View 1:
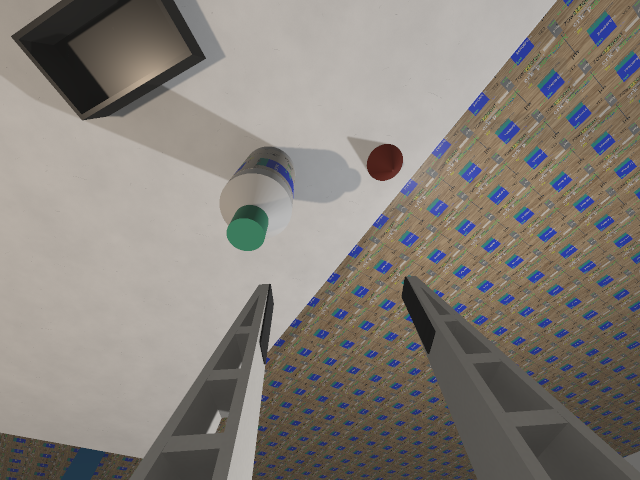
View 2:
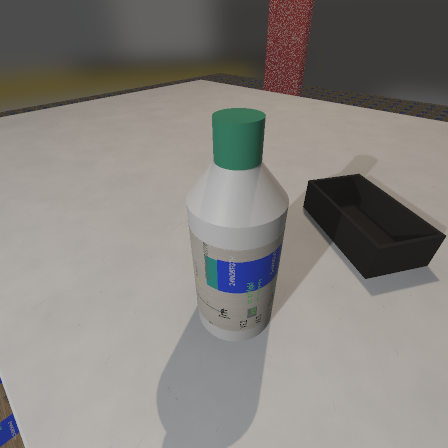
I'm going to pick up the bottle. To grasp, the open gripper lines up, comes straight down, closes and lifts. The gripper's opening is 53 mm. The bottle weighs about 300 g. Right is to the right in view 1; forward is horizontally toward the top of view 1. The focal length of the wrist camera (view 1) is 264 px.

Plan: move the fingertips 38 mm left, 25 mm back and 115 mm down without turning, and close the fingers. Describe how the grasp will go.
A finger hits the bottle on the way in.

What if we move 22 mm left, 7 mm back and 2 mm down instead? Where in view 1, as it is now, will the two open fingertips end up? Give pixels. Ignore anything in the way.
(220, 304) and (347, 297)

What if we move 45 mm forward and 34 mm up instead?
(236, 241) and (487, 229)

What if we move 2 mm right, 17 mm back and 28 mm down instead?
(284, 282) and (384, 277)
